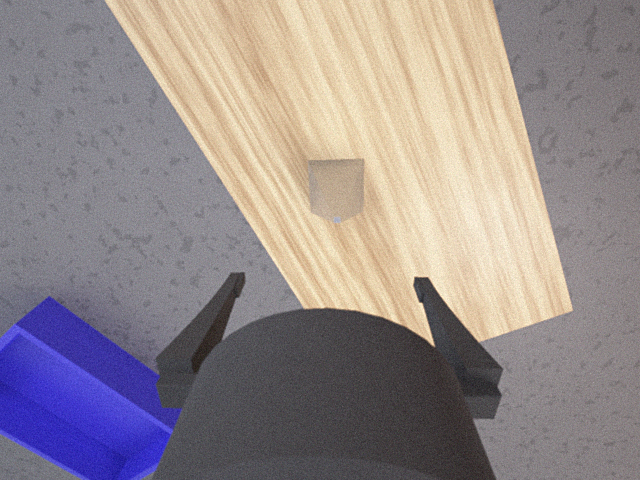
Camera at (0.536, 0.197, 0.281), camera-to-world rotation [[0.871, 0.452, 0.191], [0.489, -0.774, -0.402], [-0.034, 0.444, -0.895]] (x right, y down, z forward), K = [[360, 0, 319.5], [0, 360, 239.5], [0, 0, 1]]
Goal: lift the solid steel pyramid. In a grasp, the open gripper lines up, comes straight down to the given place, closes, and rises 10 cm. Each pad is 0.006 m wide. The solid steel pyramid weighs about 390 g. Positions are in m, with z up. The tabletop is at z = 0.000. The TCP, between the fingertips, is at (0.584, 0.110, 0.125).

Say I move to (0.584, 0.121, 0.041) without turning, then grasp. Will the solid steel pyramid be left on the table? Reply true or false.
false
